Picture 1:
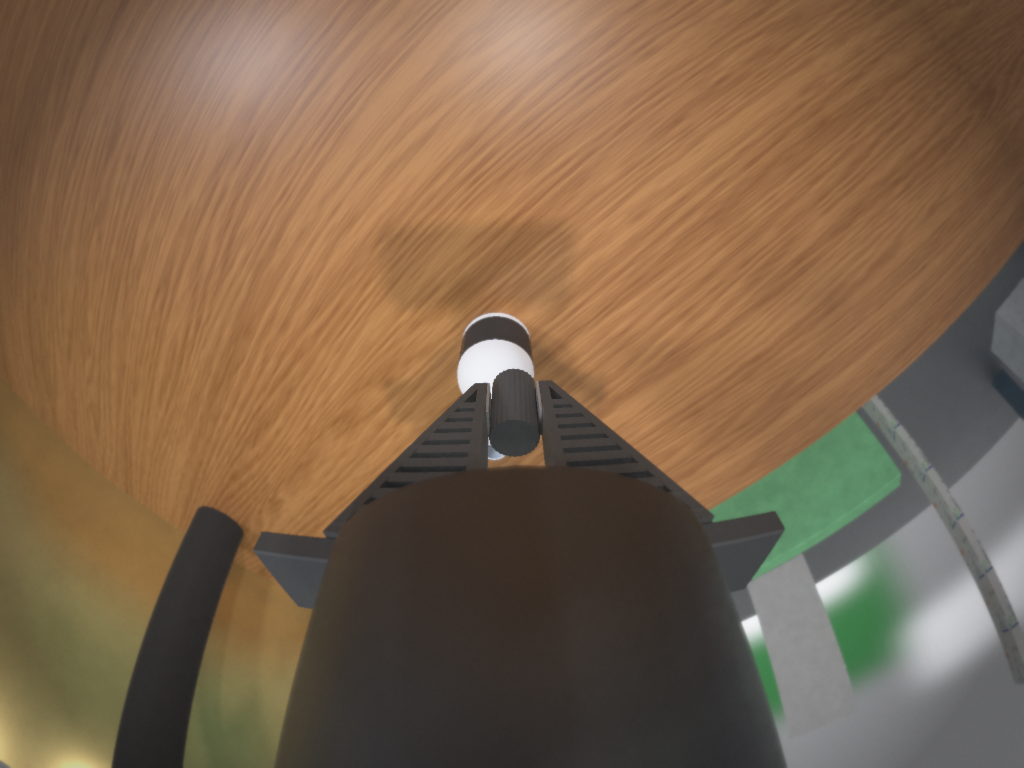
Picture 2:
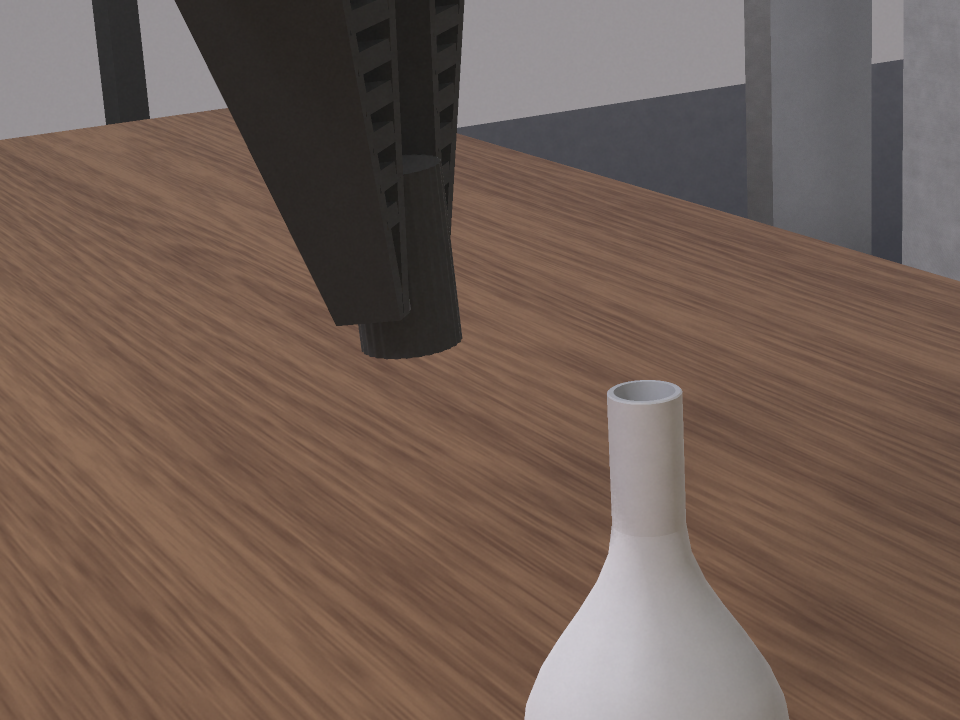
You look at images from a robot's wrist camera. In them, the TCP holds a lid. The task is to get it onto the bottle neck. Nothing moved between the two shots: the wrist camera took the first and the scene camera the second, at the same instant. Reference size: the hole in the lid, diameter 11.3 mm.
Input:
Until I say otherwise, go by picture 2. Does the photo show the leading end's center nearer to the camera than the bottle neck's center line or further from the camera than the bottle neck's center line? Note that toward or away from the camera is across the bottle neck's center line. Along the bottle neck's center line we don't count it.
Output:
Further
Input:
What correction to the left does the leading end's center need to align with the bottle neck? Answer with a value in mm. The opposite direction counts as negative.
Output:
-33.1
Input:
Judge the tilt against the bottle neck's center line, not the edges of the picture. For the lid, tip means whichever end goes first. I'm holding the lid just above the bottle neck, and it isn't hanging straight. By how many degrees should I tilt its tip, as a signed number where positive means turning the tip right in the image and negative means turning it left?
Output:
-3°
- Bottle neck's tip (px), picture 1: [494, 451]
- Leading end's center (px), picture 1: [513, 386]
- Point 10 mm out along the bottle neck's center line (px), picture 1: [493, 470]
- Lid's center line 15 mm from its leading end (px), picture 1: [514, 413]
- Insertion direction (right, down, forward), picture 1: [-0.02, -0.61, 0.79]
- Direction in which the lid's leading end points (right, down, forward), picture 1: [-0.01, -0.57, 0.82]
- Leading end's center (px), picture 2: [411, 343]
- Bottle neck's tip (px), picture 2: [644, 391]
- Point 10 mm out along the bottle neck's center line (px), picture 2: [642, 322]
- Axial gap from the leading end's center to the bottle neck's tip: 3.4 mm
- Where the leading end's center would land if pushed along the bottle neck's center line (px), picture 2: [413, 365]
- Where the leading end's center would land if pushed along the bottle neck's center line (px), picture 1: [513, 380]
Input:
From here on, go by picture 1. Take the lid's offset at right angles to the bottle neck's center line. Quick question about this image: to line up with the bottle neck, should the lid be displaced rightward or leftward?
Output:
It should be displaced leftward.
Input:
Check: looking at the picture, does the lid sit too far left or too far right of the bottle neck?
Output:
Too far right
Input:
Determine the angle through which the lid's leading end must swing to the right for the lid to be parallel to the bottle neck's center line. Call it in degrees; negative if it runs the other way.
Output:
-1
